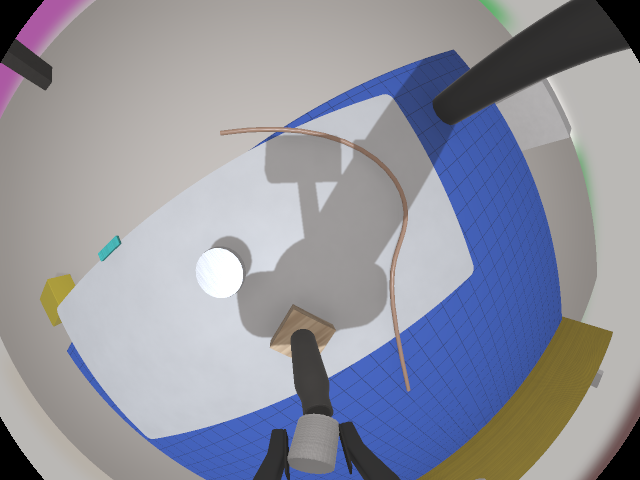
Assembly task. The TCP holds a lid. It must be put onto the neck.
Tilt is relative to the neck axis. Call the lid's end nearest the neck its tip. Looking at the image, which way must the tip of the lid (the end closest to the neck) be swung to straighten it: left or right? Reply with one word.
left
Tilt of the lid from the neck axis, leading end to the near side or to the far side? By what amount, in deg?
Near side, 8°
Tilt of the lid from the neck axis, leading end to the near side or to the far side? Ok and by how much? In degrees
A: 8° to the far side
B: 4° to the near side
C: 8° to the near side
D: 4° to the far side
C
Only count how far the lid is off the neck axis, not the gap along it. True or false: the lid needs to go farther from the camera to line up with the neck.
True
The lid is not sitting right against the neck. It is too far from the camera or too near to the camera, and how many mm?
Too near to the camera, by 3 mm.
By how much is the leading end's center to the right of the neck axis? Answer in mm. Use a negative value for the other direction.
-1
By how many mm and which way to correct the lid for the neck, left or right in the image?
1 mm right
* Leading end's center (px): [318, 424]
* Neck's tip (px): [318, 414]
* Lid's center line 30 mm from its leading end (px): [310, 466]
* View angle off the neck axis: 47°
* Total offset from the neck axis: 3 mm
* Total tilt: 20°
